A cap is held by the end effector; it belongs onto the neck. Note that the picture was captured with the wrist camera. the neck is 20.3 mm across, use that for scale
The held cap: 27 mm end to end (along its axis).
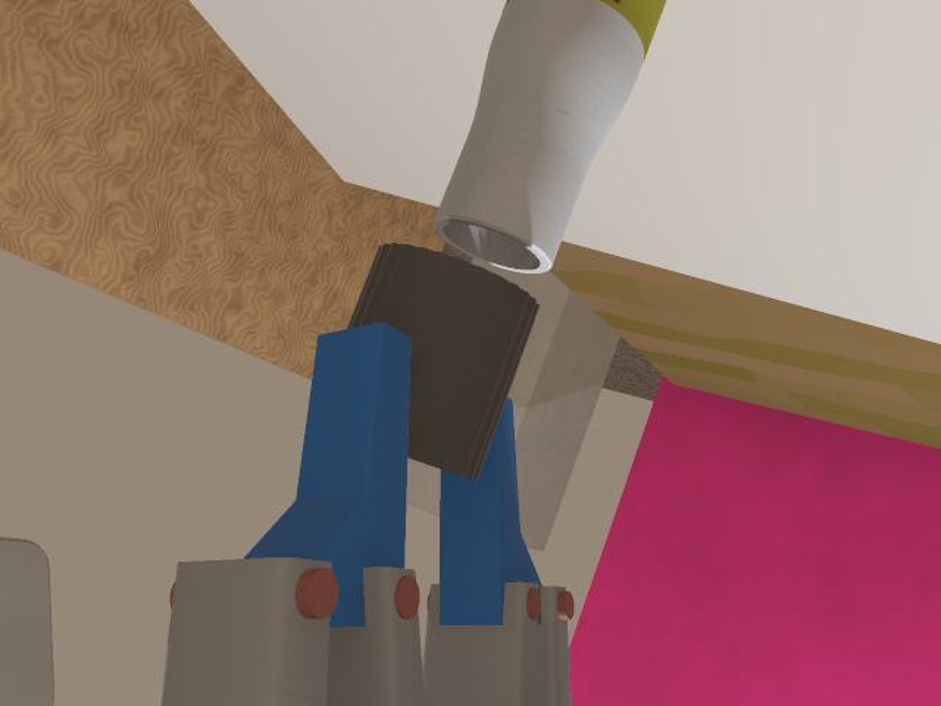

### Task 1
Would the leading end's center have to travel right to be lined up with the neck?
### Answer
yes
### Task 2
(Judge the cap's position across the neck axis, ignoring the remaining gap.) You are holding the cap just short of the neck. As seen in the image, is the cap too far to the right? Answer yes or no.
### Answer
No
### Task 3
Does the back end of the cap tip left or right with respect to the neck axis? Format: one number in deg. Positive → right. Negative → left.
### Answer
1
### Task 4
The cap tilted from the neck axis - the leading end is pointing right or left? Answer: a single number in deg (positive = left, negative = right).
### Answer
1
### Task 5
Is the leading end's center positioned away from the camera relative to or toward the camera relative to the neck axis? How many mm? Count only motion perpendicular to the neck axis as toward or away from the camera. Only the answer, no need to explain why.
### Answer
toward, 4 mm
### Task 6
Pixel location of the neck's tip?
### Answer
(491, 247)
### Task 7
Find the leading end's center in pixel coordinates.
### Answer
(458, 279)
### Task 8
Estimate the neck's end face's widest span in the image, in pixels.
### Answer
121 px
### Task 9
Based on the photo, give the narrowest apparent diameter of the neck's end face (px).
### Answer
35 px
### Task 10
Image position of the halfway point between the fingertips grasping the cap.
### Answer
(427, 372)
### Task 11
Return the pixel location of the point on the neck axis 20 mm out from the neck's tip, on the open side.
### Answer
(446, 363)
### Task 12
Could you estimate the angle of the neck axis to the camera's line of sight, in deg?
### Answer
74°
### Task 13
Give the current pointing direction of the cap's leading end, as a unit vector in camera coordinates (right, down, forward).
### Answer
[0.34, -0.93, 0.12]
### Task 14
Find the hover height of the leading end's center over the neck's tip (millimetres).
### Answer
8 mm
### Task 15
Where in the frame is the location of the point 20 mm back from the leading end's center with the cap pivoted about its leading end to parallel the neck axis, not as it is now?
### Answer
(410, 401)
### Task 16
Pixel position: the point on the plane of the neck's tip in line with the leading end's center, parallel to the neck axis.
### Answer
(476, 233)
